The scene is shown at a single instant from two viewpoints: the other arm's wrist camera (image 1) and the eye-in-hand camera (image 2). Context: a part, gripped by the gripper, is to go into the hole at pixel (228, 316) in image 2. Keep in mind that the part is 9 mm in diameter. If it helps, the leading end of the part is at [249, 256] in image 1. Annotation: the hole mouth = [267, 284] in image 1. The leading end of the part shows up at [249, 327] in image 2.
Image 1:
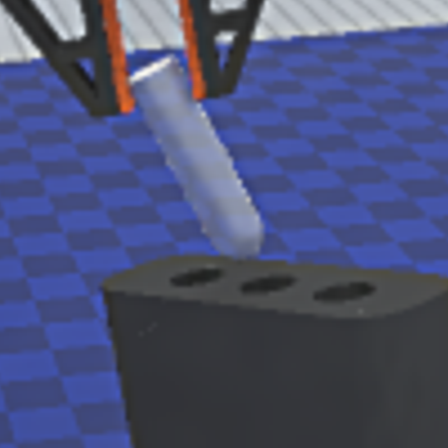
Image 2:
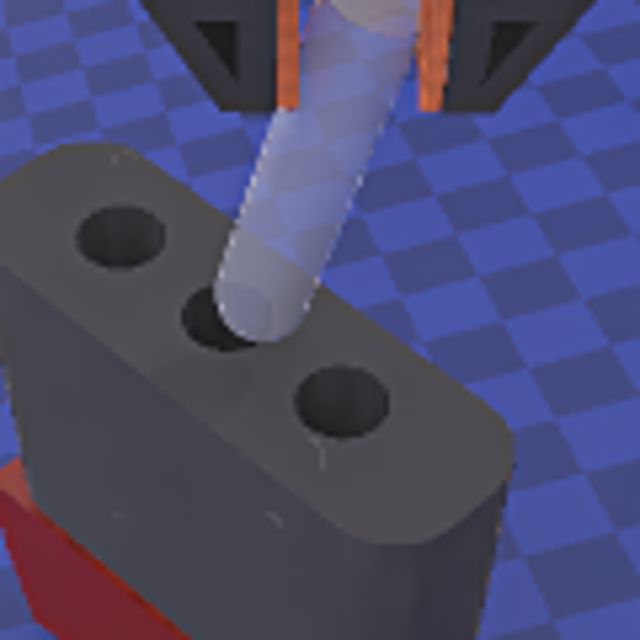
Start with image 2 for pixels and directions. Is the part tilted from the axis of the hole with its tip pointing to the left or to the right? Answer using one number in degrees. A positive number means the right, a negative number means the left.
-18
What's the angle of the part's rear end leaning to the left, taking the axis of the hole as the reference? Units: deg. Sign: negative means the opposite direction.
-18
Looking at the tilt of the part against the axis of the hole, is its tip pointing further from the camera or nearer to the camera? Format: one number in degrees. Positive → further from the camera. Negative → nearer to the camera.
-1
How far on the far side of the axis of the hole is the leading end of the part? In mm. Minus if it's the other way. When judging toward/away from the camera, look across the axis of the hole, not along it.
-5
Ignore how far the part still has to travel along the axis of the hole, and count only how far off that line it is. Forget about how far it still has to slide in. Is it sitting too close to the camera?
Yes
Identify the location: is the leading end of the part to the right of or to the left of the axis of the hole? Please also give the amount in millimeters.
Right, 2 mm
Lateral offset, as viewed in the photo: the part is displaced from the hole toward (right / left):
Right
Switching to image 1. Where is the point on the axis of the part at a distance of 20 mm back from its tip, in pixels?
[192, 150]
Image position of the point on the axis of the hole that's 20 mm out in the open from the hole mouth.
[247, 163]
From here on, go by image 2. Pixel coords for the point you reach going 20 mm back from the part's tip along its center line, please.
[315, 156]
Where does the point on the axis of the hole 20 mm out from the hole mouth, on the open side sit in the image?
[222, 145]
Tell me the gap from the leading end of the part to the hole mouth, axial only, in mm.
4 mm
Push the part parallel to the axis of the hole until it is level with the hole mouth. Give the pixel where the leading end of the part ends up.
[249, 355]
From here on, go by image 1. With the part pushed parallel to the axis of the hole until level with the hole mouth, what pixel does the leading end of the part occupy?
[253, 278]
